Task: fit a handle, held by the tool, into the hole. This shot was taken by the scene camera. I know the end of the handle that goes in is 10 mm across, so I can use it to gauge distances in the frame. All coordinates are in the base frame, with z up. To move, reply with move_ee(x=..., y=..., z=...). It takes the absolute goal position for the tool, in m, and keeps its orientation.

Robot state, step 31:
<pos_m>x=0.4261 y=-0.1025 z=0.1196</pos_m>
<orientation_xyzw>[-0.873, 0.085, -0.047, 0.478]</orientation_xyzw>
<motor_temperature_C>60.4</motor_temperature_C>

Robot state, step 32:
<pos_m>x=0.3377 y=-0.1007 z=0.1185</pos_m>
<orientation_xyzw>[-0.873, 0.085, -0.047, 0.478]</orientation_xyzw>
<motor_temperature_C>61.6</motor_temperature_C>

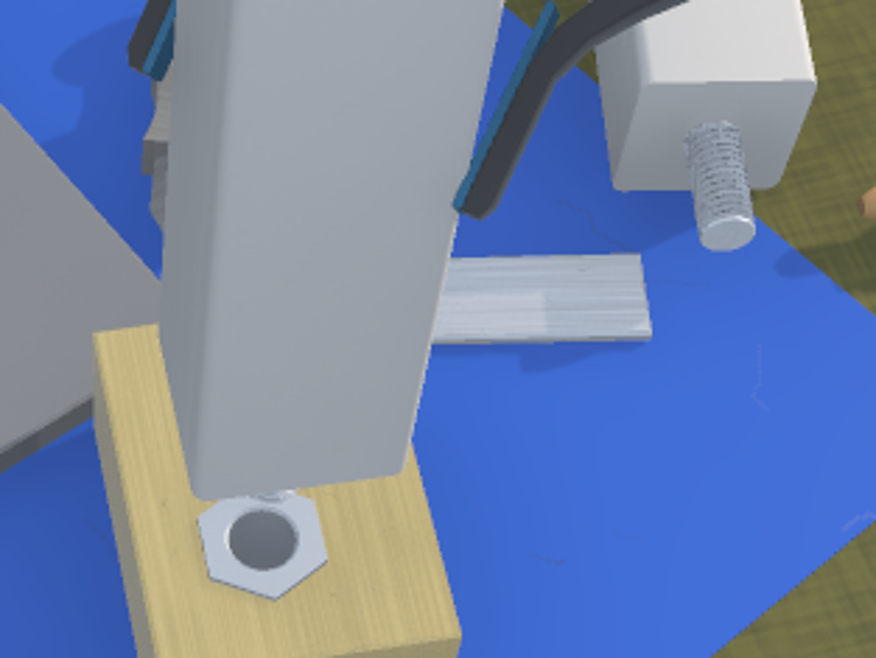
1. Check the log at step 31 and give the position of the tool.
x=0.4261 y=-0.1025 z=0.1196
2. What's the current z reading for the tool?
0.1185 m
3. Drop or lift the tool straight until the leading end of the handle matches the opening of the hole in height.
move_ee(x=0.3377, y=-0.1007, z=0.0999)
